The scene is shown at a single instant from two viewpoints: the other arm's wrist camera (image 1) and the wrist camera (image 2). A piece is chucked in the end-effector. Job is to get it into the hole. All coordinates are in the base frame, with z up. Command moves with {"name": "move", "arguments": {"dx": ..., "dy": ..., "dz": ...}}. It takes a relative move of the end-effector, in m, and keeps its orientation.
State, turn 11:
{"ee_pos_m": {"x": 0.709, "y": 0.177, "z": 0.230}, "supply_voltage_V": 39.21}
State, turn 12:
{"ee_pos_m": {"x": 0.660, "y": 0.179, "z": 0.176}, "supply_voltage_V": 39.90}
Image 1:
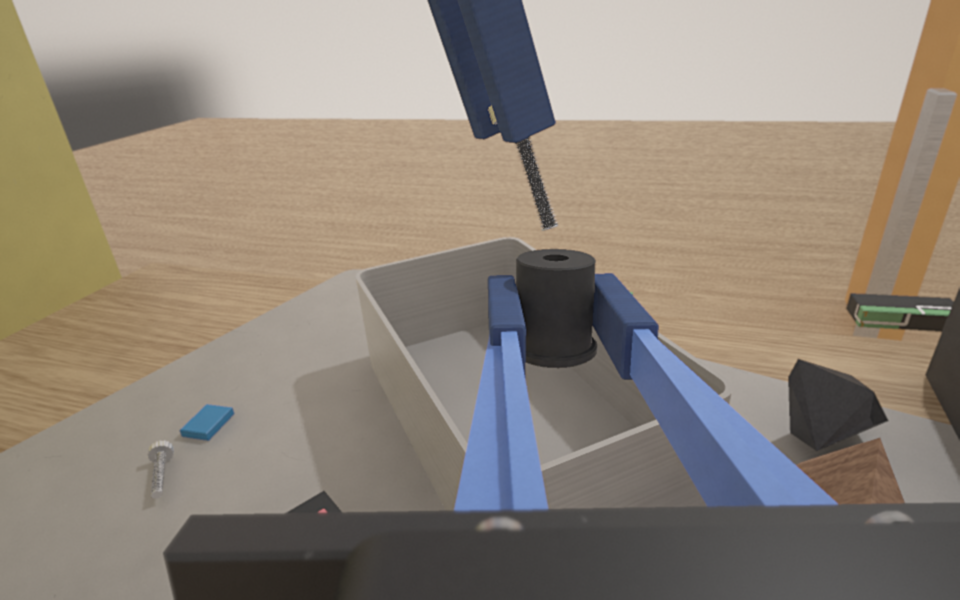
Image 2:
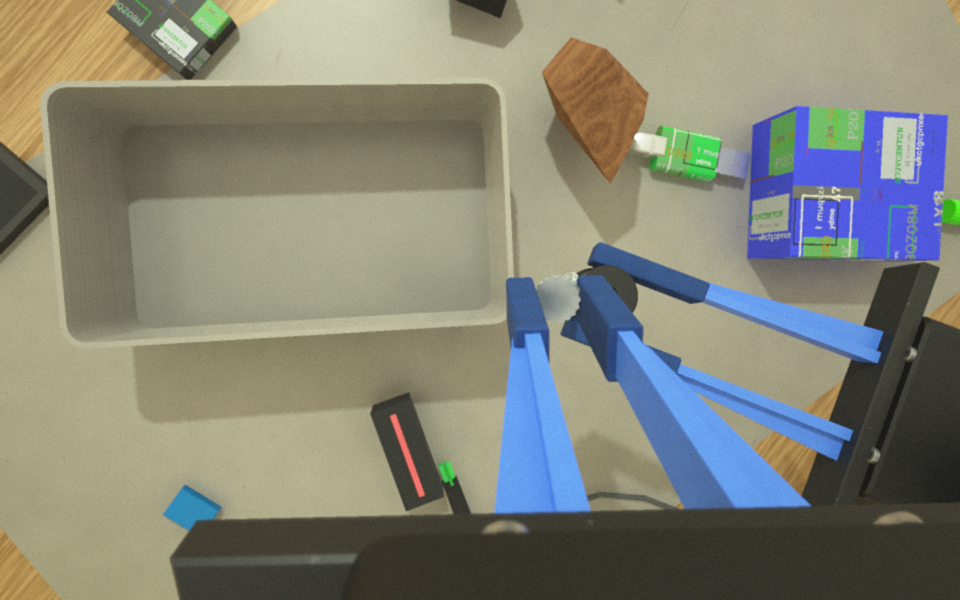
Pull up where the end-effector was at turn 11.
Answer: {"x": 0.709, "y": 0.177, "z": 0.230}
